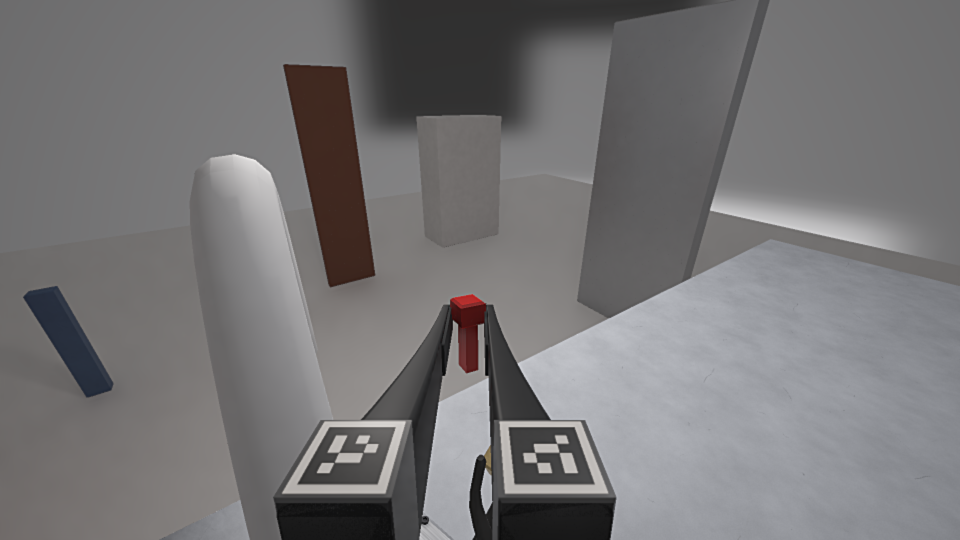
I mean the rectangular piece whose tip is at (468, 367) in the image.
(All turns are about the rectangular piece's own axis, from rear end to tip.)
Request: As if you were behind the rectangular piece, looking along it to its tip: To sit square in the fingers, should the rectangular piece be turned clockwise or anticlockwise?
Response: Clockwise
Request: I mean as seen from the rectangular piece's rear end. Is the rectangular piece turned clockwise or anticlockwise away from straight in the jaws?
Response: Anticlockwise
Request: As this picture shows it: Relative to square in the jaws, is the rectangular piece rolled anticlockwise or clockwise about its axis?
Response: Anticlockwise
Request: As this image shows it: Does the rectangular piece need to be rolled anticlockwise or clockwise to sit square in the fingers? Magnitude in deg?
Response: 28° clockwise
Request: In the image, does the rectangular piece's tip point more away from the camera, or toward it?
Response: Away
